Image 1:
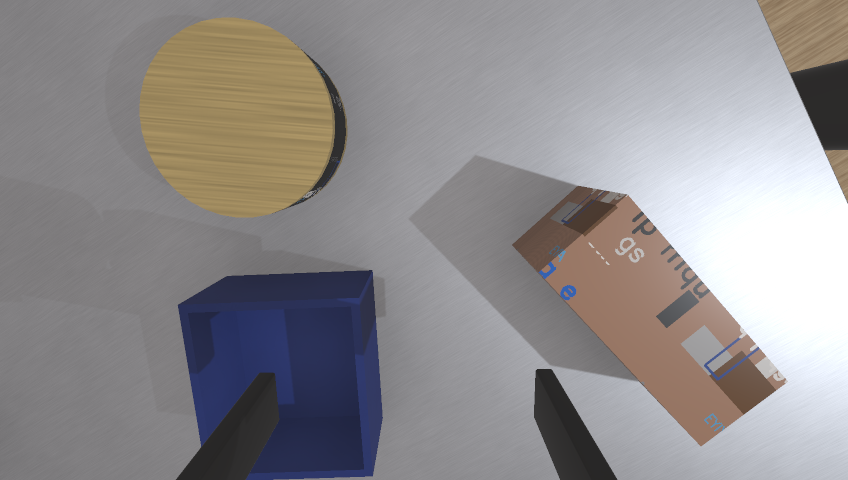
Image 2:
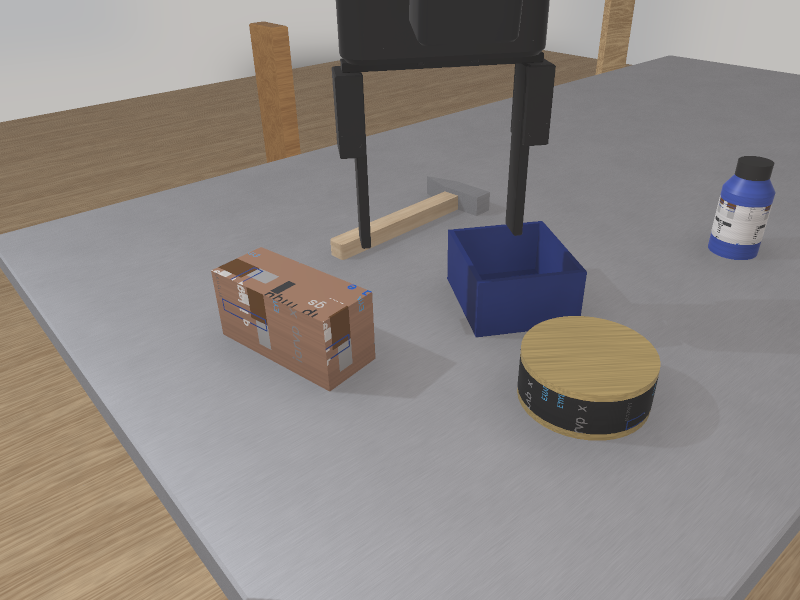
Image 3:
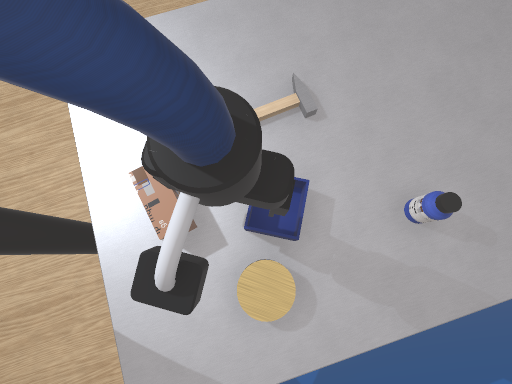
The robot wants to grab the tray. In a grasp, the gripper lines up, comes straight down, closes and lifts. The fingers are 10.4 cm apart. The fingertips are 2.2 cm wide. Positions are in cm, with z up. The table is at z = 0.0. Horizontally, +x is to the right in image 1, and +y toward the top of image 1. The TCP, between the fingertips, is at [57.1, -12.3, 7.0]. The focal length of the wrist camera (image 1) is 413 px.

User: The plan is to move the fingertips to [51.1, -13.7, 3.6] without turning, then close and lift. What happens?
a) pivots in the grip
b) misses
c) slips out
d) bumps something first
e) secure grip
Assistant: e

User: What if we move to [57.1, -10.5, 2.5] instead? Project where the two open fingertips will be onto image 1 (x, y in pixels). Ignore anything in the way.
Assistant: [307, 312] and [512, 309]

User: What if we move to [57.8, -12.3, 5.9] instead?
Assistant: [304, 381] and [544, 377]

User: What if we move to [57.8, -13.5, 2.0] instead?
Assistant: [326, 363] and [521, 361]

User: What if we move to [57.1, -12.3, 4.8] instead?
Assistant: [295, 368] and [521, 365]
